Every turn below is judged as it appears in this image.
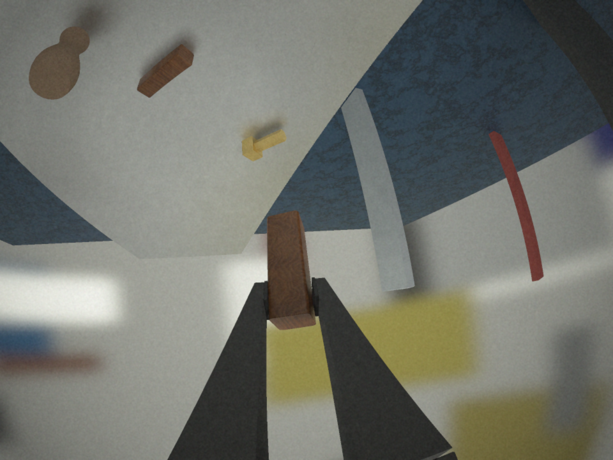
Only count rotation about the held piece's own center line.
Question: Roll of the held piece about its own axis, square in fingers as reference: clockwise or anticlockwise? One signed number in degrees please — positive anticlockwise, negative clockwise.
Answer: +13
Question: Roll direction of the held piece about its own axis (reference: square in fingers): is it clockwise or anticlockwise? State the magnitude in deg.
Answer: anticlockwise, 13°
